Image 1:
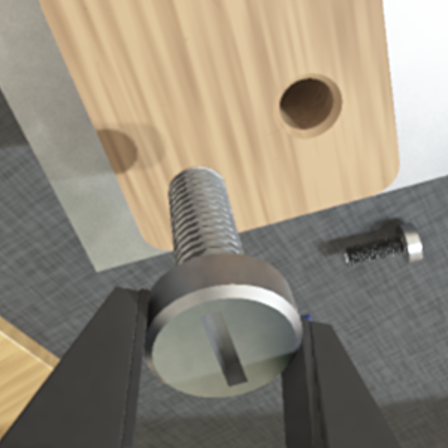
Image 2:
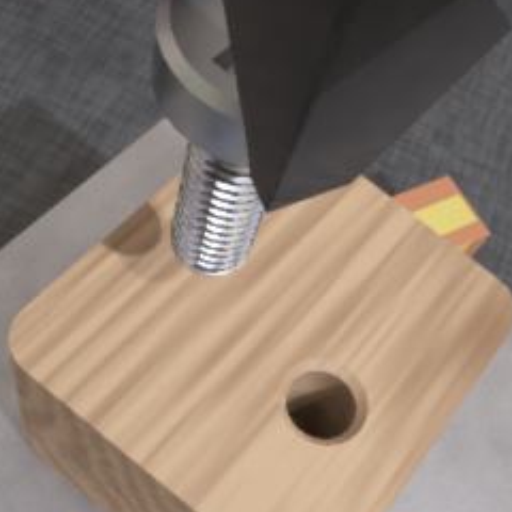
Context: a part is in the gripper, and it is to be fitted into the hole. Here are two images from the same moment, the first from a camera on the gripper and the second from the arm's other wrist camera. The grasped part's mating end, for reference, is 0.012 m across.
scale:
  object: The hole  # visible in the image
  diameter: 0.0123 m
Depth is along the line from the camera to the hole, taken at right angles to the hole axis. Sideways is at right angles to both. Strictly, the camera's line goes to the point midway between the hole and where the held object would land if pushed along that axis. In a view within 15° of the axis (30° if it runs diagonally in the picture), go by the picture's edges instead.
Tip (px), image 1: (196, 190)
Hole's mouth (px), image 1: (307, 107)
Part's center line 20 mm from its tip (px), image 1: (207, 253)
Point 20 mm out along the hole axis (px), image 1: (330, 149)
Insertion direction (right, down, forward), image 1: [-0.08, -0.57, 0.82]
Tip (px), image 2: (209, 243)
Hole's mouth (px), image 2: (323, 400)
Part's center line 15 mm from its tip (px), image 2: (226, 184)
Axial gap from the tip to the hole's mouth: 19 mm
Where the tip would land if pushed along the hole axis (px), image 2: (192, 304)
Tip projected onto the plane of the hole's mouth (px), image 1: (191, 146)
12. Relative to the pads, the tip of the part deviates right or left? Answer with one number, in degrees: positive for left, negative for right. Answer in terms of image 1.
+4
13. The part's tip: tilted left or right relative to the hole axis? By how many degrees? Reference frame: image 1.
Left, 1 degree
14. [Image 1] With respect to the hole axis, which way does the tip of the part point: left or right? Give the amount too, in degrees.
Left, 1 degree
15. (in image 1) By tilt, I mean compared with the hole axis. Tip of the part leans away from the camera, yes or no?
No
